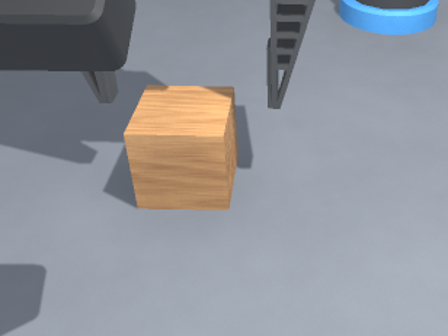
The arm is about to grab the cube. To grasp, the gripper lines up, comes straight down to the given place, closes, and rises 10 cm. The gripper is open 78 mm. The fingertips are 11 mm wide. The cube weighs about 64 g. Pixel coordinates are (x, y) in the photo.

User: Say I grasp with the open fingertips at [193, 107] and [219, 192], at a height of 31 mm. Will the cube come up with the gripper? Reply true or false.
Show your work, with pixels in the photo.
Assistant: Way in: clear.
The fingers overlap it by 17 mm from their tips.
Width at the pads: 52 mm
Once gripped, the pads press on it about 15° from head-on.
Weight: about 64 g
Center of mass: [187, 146], 9 mm horizontally from the middle of where it's gripped
The pads can hold that.
Answer: true
